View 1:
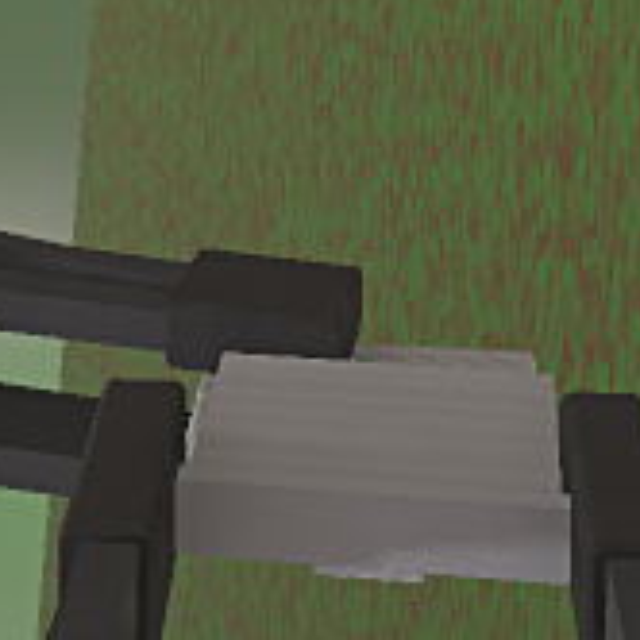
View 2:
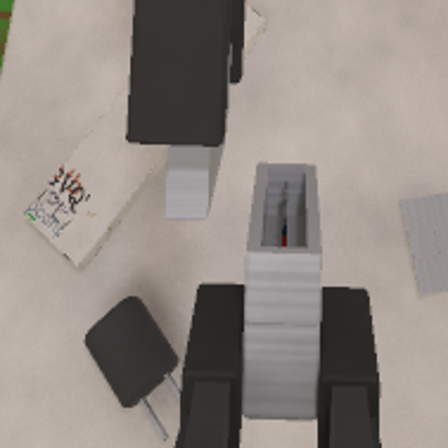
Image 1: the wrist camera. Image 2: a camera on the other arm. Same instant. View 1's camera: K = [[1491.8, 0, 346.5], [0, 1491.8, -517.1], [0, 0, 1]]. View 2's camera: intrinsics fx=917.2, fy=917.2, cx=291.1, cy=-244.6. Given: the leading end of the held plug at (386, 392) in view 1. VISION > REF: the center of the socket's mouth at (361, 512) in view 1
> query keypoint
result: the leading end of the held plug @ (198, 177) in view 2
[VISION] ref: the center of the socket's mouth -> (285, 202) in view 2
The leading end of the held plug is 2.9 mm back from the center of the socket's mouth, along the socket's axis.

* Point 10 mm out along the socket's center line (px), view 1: (356, 577)
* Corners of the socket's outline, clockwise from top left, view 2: (267, 166), (305, 167), (307, 248), (260, 246)
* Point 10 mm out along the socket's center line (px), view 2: (287, 142)
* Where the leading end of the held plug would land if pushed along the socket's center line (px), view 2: (197, 194)
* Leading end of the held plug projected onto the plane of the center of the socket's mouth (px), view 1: (387, 376)
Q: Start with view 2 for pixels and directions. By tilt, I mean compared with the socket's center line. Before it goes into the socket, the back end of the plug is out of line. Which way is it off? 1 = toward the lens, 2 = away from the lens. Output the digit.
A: 1
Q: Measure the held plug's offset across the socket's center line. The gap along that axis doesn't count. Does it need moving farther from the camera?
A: No.
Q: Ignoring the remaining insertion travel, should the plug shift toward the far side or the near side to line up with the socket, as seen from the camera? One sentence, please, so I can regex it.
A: It should shift toward the near side.
